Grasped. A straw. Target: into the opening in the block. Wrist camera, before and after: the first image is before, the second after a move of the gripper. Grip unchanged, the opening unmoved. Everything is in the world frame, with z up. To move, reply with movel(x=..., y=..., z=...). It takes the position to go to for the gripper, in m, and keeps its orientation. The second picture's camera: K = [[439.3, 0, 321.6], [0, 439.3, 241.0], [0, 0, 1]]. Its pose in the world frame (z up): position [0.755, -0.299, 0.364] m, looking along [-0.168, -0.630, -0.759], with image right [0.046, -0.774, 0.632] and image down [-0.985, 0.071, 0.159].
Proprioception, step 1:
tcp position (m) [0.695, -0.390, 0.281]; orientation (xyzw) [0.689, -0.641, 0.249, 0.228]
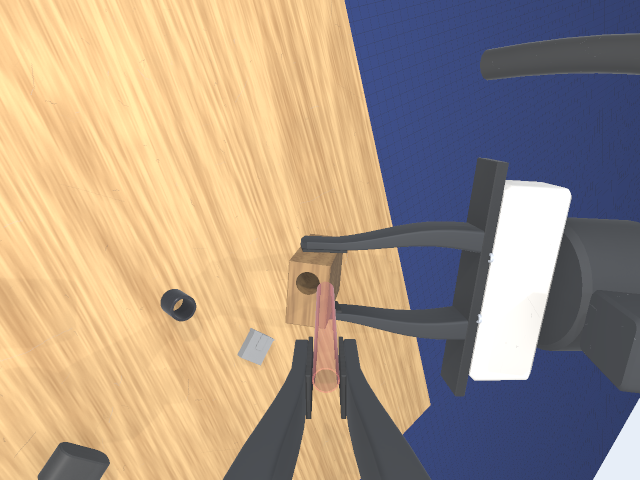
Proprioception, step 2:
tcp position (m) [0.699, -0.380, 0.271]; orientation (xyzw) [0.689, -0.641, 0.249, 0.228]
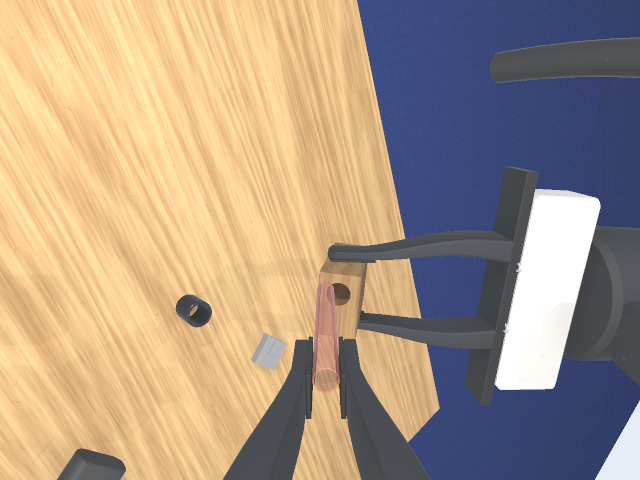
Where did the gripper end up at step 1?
[0.695, -0.390, 0.281]
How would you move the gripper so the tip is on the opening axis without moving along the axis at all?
movel(x=0.694, y=-0.384, z=0.274)
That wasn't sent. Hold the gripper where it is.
movel(x=0.699, y=-0.380, z=0.271)
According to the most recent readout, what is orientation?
[0.689, -0.641, 0.249, 0.228]
